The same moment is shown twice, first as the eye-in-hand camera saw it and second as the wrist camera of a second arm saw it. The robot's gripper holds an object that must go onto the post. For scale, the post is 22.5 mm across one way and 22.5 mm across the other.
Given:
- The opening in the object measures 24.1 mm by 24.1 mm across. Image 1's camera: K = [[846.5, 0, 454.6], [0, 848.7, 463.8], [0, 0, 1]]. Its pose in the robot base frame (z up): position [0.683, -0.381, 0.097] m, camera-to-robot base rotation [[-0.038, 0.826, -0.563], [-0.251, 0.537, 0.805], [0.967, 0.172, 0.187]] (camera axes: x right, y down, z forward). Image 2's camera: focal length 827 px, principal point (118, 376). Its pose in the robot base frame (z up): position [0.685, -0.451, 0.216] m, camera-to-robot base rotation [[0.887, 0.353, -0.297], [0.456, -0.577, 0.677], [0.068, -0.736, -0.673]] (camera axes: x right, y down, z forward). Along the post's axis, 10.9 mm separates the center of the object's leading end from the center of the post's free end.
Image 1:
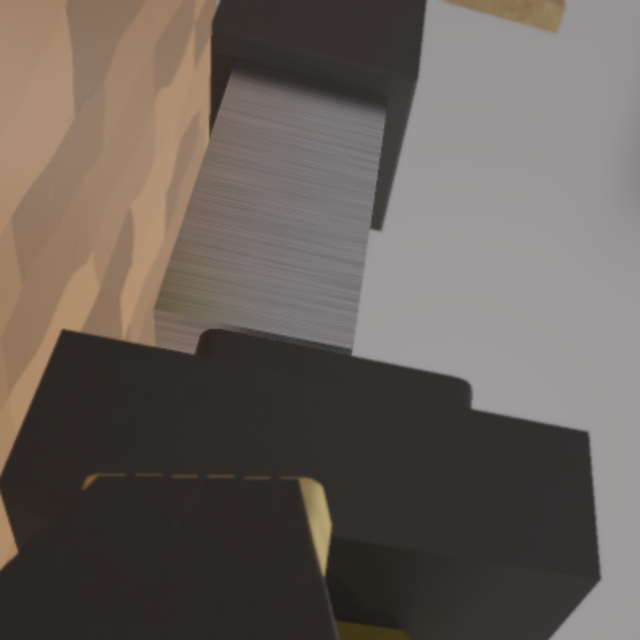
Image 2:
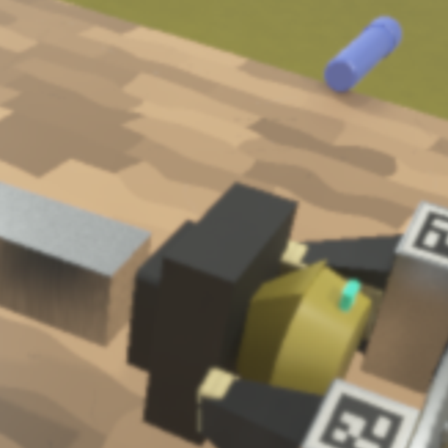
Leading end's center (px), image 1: (323, 434)
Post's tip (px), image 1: (249, 389)
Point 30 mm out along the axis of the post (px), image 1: (199, 612)
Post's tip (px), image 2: (129, 290)
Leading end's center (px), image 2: (156, 291)
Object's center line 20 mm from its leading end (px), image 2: (234, 321)
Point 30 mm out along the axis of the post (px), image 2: (238, 329)
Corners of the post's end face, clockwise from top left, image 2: (152, 232), (144, 302), (105, 348), (111, 276)
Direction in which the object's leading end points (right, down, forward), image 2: [-0.87, -0.37, 0.32]
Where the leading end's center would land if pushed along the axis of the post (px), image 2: (115, 276)
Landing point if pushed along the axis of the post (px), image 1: (335, 359)

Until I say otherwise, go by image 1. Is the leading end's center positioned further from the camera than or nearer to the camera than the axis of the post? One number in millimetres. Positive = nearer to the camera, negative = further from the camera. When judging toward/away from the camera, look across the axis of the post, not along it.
9.0

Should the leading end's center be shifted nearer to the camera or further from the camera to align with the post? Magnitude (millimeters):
9.0 mm further

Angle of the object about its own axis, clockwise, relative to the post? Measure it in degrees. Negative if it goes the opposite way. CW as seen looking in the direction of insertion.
0

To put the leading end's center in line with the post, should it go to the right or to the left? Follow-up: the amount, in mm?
9.3 mm left

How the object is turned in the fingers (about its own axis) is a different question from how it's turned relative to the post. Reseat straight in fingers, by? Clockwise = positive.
-15°

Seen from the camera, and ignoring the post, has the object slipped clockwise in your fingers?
Yes

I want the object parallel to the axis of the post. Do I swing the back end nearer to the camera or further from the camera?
Further

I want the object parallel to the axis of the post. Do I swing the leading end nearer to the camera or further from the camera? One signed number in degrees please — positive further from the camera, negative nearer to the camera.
-2
